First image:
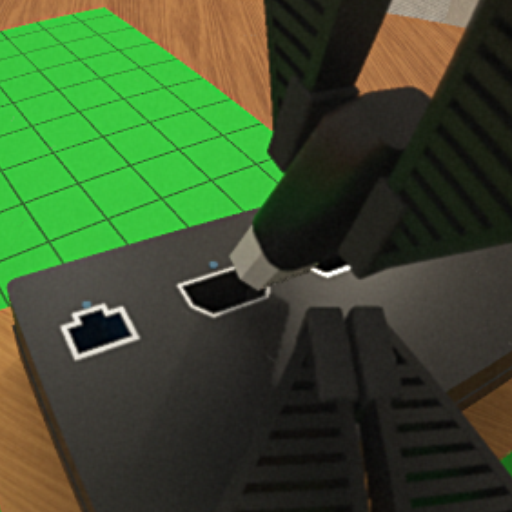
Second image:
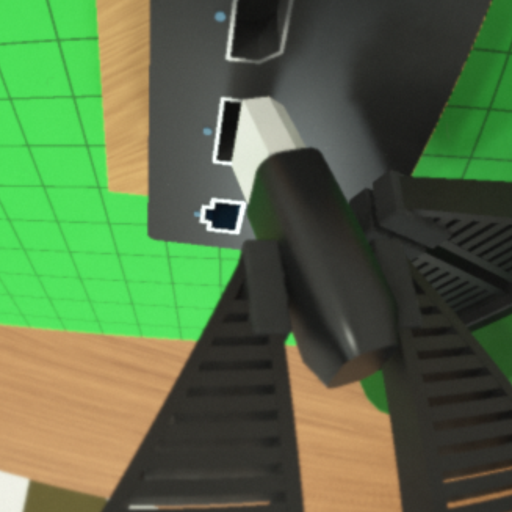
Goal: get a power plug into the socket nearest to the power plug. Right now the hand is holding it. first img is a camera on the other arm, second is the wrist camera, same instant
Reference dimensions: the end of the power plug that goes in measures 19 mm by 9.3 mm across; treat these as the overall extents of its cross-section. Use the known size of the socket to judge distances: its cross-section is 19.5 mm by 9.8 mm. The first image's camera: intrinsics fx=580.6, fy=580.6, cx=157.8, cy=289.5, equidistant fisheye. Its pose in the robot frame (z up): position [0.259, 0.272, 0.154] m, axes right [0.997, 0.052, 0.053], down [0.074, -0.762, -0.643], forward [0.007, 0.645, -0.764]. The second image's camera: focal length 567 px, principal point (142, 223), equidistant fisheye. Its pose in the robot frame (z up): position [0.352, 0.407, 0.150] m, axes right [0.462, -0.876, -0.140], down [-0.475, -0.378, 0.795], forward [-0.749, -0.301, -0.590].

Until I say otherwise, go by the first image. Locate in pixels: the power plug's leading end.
(274, 263)
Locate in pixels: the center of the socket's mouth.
(229, 289)
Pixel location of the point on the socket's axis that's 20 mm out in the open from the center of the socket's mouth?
(243, 224)
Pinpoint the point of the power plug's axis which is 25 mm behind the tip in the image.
(323, 209)
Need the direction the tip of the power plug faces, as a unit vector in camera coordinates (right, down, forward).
[-0.19, 0.36, 0.91]
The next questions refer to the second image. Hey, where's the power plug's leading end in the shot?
(257, 130)
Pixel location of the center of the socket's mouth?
(240, 134)
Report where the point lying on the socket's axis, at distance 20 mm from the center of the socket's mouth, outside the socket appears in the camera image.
(238, 201)
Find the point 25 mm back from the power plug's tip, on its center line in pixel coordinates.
(301, 224)
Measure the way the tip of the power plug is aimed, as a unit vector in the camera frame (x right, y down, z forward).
[-0.21, -0.79, 0.58]
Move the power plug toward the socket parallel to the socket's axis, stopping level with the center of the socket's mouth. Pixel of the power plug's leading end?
(257, 106)
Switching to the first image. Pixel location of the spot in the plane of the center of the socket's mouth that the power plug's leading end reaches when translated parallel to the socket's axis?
(268, 285)
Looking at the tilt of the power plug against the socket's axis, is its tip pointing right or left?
Left
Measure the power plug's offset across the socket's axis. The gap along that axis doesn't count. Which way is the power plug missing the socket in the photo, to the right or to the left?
It's missing it to the right.
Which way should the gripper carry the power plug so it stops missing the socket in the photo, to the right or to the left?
It should carry it to the left.
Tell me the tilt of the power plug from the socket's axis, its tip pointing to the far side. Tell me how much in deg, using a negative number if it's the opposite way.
16
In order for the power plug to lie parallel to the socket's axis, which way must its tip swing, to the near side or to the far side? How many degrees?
16° to the near side
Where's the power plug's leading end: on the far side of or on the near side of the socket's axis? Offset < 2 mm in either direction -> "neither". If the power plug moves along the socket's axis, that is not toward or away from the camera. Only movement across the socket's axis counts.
Far side
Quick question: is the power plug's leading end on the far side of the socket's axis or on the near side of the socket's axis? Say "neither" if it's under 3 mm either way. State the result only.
Far side
